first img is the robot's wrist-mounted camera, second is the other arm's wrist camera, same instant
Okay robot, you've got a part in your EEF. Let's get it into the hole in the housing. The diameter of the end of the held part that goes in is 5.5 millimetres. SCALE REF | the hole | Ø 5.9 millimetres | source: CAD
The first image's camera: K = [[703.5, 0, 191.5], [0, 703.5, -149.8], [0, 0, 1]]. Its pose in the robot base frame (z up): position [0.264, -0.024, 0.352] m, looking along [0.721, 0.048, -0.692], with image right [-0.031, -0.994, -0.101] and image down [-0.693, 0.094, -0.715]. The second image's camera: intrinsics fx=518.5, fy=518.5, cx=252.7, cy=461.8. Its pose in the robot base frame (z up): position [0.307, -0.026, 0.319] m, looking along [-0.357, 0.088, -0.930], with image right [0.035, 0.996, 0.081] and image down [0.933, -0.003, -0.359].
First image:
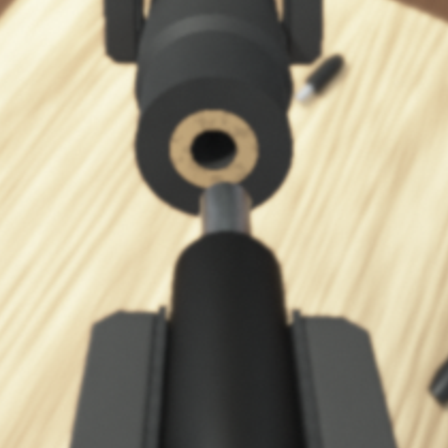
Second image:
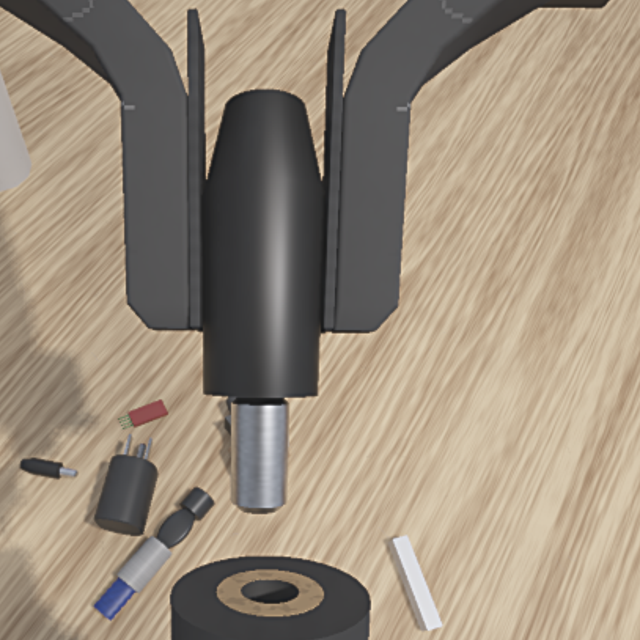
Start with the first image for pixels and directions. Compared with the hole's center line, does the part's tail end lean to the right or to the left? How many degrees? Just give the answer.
0°
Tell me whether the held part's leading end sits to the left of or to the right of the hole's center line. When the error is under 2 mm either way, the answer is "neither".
neither
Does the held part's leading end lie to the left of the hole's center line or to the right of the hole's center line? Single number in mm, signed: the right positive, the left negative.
1.2
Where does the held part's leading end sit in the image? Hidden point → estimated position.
[225, 198]
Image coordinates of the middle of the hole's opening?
[213, 149]
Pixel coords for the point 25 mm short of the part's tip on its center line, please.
[231, 427]
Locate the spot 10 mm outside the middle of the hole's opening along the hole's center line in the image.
[214, 207]
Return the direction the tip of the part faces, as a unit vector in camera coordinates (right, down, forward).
[0.03, -0.21, 0.98]
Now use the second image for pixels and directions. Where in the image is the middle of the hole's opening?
[269, 591]
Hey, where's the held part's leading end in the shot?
[258, 508]
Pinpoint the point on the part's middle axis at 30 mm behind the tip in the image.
[264, 172]
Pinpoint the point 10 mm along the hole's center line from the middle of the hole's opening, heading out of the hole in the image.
[271, 493]
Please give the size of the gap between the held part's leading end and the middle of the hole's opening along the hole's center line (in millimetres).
8.5 mm
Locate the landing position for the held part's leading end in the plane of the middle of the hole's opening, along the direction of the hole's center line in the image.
[257, 590]
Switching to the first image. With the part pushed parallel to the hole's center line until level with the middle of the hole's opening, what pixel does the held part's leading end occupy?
[223, 149]
